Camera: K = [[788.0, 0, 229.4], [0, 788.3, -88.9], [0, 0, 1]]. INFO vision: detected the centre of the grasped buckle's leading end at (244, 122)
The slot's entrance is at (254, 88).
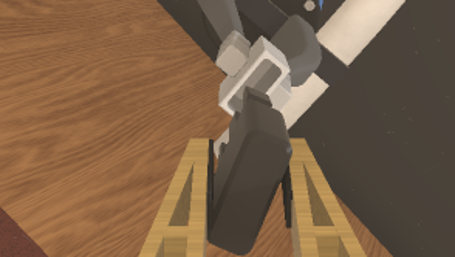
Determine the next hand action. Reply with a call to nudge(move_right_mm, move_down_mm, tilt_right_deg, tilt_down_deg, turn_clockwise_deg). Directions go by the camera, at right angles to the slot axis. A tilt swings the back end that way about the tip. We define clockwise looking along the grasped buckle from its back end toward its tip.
nudge(4.3, 4.4, 0, 0, 17)
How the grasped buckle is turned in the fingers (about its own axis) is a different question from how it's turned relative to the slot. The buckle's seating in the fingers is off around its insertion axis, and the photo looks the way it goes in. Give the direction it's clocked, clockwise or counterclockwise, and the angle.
clockwise, 23°
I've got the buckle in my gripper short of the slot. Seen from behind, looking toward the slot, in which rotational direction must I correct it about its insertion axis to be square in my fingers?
Counter-clockwise
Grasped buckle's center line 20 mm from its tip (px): (245, 146)
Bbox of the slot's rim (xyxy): [225, 56, 283, 119]
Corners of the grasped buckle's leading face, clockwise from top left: (245, 85), (269, 95), (242, 158), (218, 148)
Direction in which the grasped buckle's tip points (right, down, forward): [0.00, 0.00, 1.00]
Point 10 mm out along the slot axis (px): (255, 95)
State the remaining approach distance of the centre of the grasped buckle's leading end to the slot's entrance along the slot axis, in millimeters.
Hard to tell when looking along the axis: about 41 to 67 mm. A look from the side would settle it.
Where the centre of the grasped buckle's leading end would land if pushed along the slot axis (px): (240, 74)
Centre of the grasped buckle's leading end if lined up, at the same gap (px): (261, 140)
